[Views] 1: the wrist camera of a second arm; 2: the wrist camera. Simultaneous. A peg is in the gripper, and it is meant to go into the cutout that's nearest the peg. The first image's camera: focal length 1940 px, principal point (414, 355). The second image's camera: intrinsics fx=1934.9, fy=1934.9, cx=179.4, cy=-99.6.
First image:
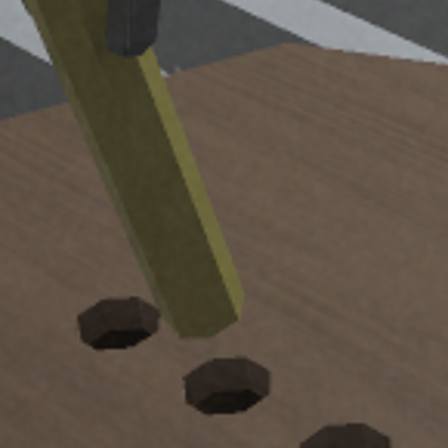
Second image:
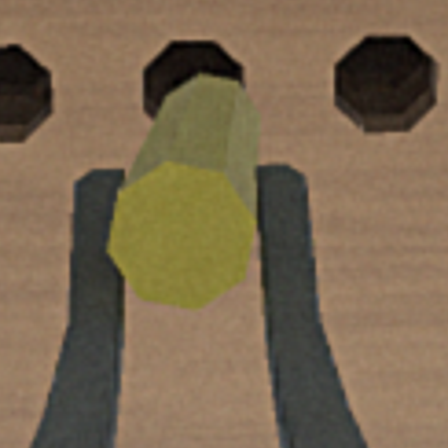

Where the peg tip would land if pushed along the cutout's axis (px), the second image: (207, 85)
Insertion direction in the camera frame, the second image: [0.00, -0.25, 0.97]
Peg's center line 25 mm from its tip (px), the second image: (202, 155)
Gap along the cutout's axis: 1.27 cm
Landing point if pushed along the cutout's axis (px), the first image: (214, 382)

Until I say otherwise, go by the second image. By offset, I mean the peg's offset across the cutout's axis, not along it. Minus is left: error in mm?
1.7 mm

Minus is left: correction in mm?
-1.7 mm
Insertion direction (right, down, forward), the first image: [0.05, 0.78, 0.62]
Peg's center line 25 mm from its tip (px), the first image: (150, 174)
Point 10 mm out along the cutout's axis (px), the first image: (217, 326)
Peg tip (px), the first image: (204, 307)
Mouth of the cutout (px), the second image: (193, 89)

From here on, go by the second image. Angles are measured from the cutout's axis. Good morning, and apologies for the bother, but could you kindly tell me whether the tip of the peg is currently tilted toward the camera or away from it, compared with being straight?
Away

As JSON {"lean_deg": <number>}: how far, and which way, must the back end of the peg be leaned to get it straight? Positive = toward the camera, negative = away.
{"lean_deg": -14}
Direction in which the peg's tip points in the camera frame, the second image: [0.05, 0.00, 1.00]
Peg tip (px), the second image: (210, 124)
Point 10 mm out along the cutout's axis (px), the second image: (194, 120)

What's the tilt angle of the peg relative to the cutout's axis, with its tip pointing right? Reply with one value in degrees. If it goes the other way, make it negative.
2

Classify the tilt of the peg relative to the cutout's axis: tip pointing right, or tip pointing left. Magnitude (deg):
2° right
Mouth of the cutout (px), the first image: (226, 385)

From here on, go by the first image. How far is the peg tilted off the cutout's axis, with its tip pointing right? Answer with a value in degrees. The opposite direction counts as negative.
9

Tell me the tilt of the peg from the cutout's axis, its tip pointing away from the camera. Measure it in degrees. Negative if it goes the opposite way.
11

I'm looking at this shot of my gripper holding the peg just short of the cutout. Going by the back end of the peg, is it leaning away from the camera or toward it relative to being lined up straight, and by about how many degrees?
Toward the camera, 11°
